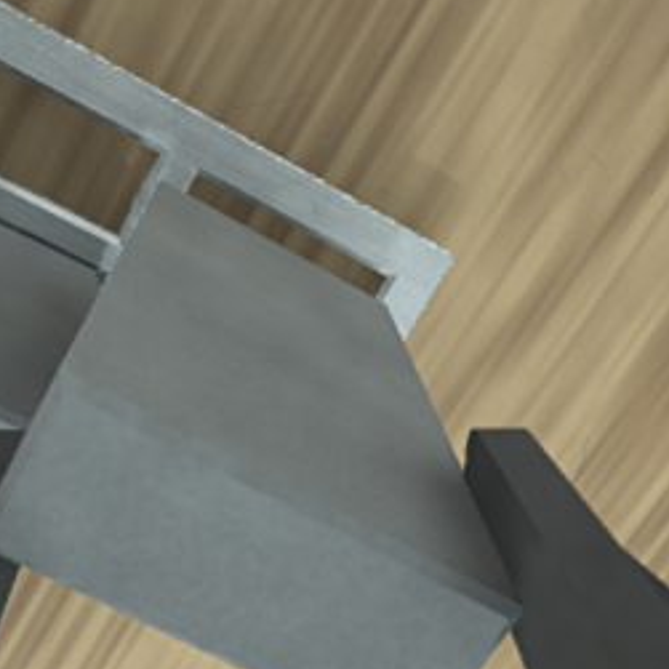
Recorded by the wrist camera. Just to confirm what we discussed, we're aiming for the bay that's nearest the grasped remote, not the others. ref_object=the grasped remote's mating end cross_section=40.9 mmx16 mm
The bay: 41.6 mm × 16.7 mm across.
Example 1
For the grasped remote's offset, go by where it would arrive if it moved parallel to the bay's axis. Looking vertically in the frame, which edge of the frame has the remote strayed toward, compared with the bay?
The top edge
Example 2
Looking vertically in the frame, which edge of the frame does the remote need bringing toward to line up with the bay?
The bottom edge
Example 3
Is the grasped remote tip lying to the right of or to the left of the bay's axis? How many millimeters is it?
Left, 8.9 mm
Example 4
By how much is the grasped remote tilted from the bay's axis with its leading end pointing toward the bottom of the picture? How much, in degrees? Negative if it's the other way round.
2.0
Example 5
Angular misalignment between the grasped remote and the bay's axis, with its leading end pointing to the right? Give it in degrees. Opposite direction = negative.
9.3
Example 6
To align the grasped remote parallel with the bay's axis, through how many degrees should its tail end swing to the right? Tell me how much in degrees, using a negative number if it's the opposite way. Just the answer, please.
9.3
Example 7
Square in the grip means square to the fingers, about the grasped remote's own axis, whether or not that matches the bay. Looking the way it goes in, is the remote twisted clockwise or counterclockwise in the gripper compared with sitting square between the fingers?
It's twisted clockwise in the gripper.
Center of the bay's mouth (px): [274, 267]
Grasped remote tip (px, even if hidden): [251, 285]
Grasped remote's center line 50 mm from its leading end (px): [251, 379]
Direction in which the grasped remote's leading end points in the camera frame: [0.01, -0.37, 0.93]
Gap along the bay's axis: 28.1 mm
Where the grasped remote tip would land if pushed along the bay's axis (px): [226, 246]
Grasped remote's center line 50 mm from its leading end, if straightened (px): [318, 391]
